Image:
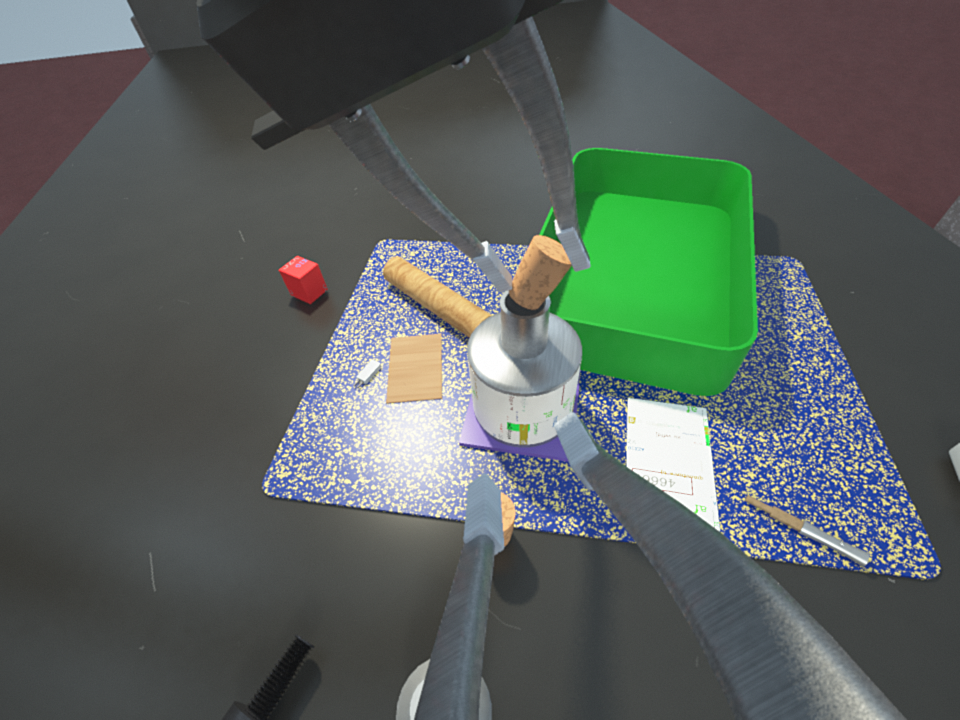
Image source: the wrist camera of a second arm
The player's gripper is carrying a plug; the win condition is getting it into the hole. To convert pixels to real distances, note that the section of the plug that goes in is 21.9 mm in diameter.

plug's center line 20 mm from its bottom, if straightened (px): (524, 267)
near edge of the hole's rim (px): (524, 316)
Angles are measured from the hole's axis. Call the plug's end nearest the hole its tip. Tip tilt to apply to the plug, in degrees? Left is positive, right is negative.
-27°
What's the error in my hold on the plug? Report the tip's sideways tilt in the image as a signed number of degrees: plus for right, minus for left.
-27°
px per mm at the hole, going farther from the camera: 1.3
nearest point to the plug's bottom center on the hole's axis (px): (525, 294)
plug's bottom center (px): (523, 298)
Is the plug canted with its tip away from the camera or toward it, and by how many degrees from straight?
Tip toward the camera, 12°
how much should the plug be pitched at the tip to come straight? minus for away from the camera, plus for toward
-12°
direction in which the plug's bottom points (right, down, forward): [-0.42, 0.70, 0.58]
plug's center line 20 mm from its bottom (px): (543, 267)
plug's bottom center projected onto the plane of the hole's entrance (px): (523, 304)
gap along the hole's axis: 4.7 mm
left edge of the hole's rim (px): (504, 301)
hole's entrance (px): (525, 301)
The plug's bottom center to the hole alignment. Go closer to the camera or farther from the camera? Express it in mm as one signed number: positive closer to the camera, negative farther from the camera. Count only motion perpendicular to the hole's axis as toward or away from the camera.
-2.4
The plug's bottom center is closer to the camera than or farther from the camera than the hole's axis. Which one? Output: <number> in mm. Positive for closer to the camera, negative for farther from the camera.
2.4
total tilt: 30°
